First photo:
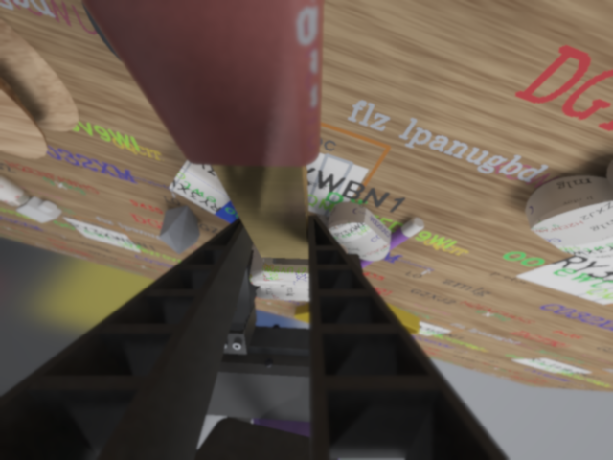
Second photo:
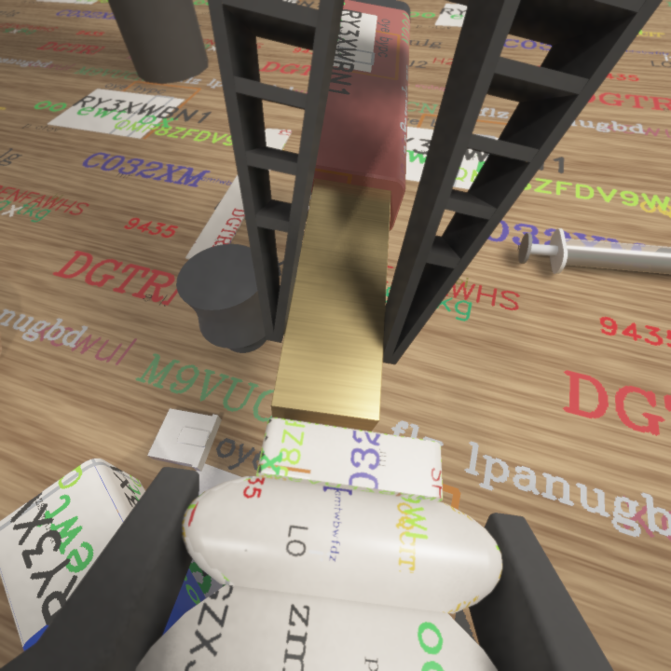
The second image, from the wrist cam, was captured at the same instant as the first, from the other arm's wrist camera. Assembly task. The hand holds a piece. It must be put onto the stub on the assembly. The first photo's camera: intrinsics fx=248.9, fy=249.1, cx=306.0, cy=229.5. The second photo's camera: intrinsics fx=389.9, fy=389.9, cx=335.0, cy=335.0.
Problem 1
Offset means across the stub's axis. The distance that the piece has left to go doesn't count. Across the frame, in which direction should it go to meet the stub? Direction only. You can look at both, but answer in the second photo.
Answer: left

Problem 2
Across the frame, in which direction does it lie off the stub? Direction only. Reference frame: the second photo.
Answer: right

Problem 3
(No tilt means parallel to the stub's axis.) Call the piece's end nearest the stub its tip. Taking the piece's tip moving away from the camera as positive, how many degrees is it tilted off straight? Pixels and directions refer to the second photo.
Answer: 5°
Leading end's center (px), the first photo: (298, 249)
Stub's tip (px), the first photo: (286, 244)
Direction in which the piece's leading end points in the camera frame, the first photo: [-0.02, -0.52, -0.86]
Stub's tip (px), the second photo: (322, 422)
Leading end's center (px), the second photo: (346, 448)
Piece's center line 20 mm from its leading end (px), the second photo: (336, 563)
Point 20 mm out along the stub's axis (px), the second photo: (309, 529)
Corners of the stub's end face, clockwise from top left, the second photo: (270, 405), (379, 420), (367, 437), (273, 424)
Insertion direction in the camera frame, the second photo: [0.10, -0.87, 0.48]
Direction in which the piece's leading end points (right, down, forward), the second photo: [0.11, -0.83, 0.55]
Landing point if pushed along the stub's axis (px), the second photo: (348, 425)
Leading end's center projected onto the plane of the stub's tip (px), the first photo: (297, 245)
